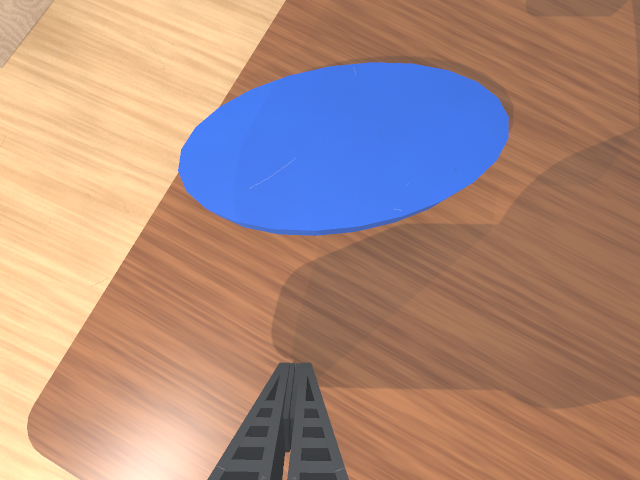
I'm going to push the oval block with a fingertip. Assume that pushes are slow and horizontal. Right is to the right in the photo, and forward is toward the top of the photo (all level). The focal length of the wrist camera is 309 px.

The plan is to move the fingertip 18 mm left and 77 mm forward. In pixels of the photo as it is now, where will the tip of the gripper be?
[255, 188]

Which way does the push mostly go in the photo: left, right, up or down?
up

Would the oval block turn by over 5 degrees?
Yes

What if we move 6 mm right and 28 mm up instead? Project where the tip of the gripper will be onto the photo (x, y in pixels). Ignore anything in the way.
[308, 409]
